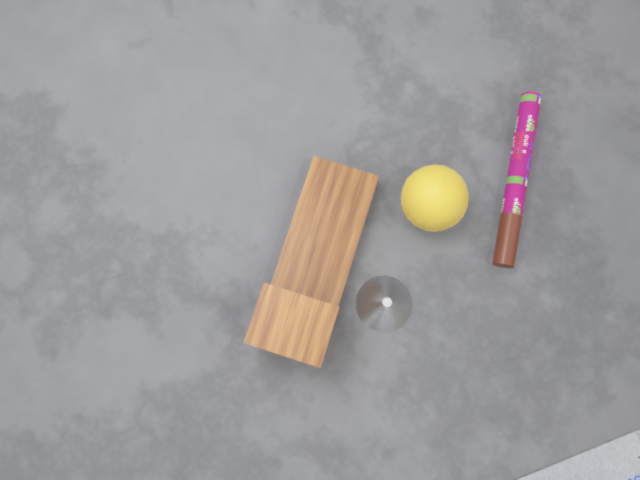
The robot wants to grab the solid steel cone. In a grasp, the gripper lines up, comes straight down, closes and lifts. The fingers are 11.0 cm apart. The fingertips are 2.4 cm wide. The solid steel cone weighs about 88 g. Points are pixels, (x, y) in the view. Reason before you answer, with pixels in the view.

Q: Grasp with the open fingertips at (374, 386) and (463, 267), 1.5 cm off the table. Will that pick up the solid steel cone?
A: Way in: clear.
Between the pads: nothing. They close 1.0 cm to the side of it.
Answer: No
